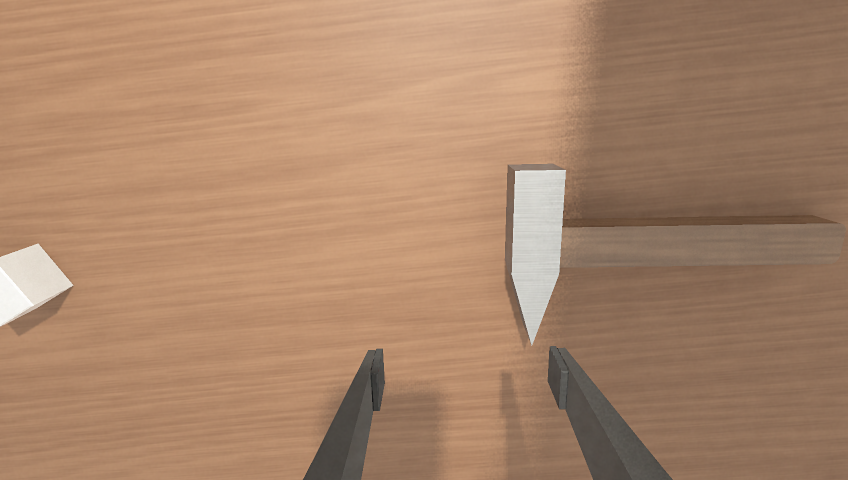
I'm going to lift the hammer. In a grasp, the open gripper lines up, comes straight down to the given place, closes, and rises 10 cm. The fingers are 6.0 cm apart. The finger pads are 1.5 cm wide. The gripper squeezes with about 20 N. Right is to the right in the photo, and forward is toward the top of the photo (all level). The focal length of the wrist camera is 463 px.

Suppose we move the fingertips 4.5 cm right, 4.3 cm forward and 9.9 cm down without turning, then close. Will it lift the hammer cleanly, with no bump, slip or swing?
Yes.

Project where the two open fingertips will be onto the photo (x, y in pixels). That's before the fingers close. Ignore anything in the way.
(482, 199) and (593, 196)

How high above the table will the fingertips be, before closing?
2.2 cm

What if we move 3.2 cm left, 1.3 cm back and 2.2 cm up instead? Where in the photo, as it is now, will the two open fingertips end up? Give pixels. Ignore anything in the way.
(282, 434) and (463, 432)

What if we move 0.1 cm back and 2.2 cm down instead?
(389, 337) and (535, 335)

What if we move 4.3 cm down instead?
(393, 314) and (525, 312)

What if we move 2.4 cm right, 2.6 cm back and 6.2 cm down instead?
(444, 346) and (562, 344)

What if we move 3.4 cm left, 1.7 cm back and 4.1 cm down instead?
(321, 348) and (450, 347)

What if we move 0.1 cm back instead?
(384, 367) and (547, 366)

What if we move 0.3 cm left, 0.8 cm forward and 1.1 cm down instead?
(379, 330) and (535, 328)

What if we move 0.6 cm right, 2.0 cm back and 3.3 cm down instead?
(405, 363) and (539, 362)
